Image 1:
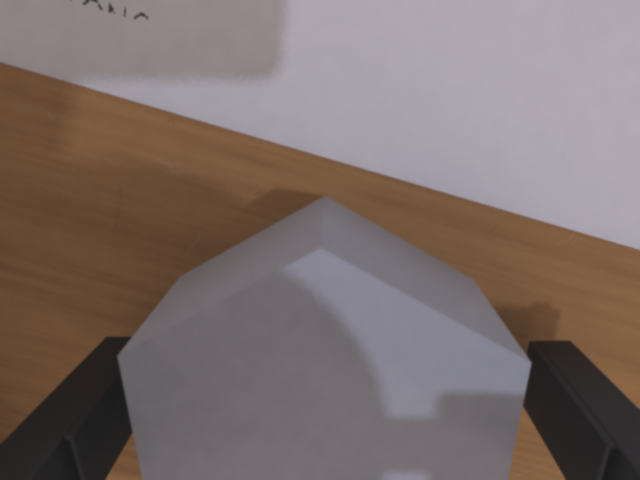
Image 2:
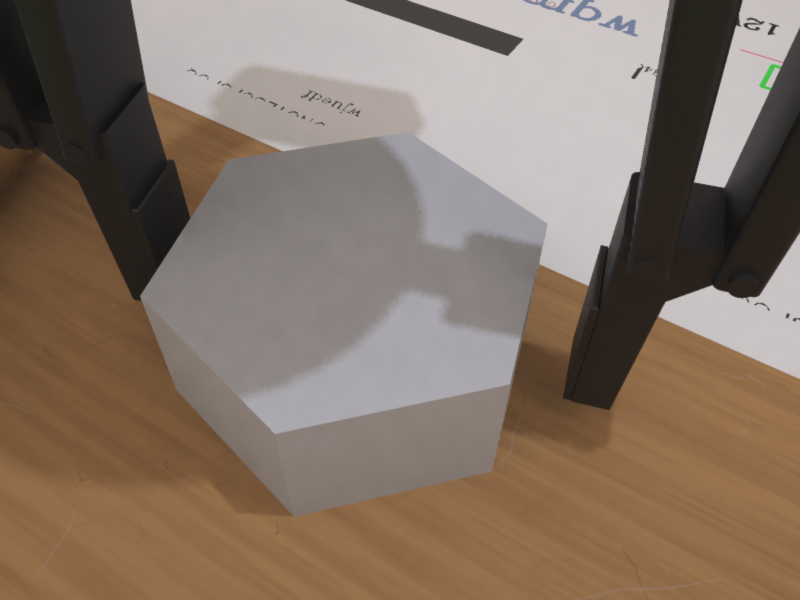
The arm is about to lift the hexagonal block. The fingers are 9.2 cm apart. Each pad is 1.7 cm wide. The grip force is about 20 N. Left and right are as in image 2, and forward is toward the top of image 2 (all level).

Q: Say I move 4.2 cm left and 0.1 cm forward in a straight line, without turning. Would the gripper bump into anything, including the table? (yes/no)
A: yes
